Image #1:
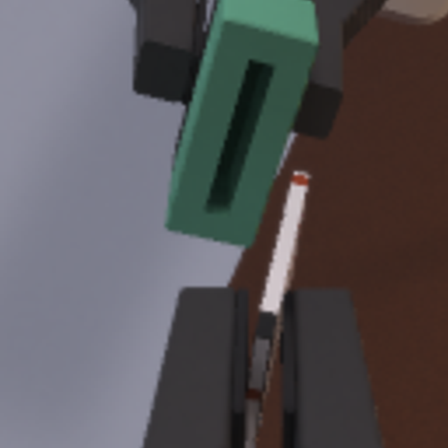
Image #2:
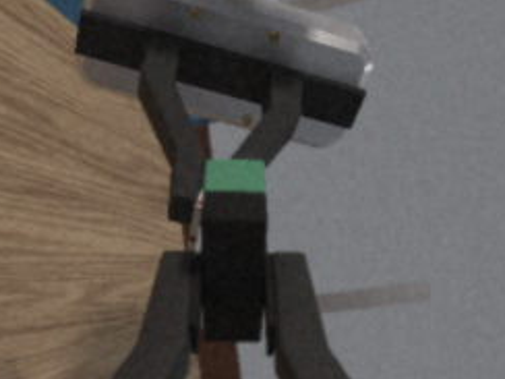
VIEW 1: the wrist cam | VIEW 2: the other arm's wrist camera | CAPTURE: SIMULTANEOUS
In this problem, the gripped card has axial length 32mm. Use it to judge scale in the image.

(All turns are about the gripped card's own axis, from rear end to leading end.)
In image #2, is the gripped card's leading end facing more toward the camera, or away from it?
toward
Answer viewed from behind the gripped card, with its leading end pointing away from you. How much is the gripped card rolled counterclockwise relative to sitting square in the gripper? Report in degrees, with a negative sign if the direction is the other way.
-5.7
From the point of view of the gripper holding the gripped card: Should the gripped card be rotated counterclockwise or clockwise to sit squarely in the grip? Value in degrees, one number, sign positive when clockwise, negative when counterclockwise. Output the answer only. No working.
-5.7
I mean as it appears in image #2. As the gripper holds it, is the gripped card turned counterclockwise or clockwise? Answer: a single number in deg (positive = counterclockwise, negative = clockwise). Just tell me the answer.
5.7
